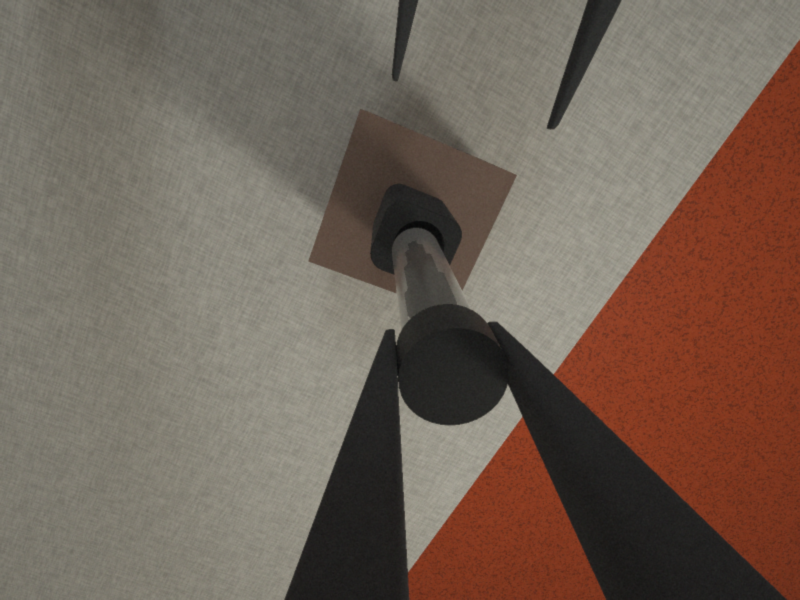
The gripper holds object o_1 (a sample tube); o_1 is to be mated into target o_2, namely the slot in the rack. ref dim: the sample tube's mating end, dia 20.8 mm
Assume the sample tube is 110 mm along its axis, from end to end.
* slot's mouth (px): (418, 246)
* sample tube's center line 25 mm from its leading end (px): (420, 267)
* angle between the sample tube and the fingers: 1 deg
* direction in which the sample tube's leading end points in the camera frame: [-0.04, -0.36, 0.93]
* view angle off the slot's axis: 15 deg
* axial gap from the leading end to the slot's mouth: 6.0 mm
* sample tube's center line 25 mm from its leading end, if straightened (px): (419, 267)
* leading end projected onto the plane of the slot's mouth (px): (414, 247)

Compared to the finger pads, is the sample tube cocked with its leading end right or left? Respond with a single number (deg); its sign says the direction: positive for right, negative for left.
-1

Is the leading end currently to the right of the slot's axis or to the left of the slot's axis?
left

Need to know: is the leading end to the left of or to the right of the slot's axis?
left

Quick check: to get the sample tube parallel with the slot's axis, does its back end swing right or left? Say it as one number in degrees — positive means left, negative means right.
1

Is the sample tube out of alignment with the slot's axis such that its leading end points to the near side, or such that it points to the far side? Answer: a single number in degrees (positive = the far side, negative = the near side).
0

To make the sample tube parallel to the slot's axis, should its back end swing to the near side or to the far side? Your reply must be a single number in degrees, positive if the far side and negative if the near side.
0
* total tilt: 1 deg
